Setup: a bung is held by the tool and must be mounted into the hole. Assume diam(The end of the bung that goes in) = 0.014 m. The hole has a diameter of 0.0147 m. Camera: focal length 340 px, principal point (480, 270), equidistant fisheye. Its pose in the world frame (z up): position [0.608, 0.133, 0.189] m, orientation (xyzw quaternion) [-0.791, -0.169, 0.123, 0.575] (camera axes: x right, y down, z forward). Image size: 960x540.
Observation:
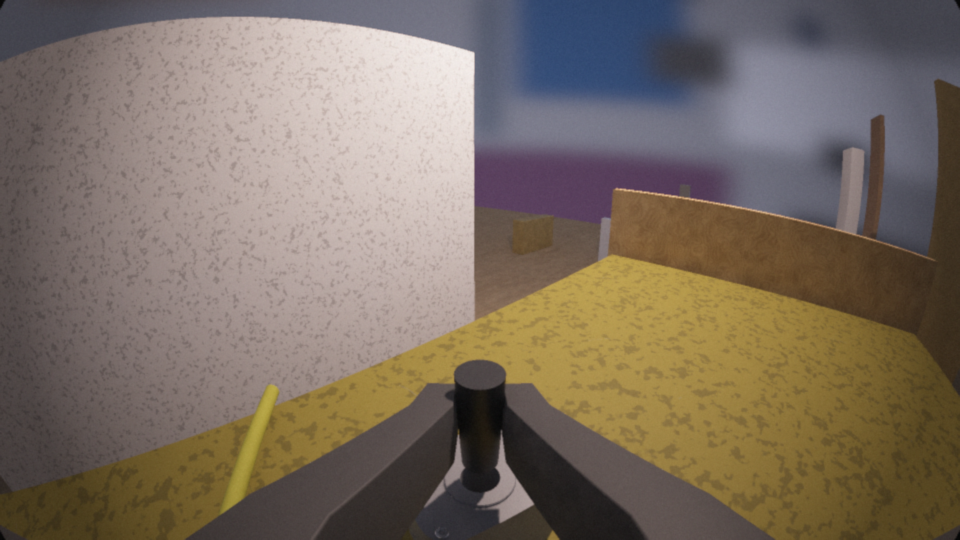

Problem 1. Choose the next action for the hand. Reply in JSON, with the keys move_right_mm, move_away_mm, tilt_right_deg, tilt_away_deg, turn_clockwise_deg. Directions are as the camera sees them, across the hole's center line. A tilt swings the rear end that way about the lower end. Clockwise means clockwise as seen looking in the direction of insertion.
{"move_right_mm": 0.1, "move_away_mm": 0.0, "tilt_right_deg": 0, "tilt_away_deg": 0, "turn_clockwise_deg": 0}
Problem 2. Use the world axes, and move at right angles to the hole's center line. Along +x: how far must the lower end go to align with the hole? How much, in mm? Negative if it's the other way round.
0.0
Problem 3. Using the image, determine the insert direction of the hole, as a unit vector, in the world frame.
[0.00, 0.00, -1.00]
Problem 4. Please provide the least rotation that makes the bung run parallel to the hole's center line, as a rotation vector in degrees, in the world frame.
[0, 0, 0]
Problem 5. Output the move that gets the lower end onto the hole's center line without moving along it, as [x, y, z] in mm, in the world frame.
[0.0, 0.0, 0.0]
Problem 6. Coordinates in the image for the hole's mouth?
(480, 477)
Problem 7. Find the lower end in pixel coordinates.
(480, 459)
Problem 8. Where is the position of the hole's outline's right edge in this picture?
(500, 476)
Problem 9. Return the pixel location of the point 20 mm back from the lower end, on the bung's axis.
(480, 419)
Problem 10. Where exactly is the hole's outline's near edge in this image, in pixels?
(480, 492)
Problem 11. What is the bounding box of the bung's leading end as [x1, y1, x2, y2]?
[461, 446, 498, 473]
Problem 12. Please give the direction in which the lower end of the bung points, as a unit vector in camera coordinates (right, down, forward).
[0.00, 0.95, 0.31]
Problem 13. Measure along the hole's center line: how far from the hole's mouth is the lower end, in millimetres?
10.6 mm
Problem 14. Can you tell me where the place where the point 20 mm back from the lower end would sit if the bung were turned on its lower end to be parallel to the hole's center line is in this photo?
(480, 419)
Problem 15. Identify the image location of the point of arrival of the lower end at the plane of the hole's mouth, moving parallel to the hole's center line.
(480, 477)
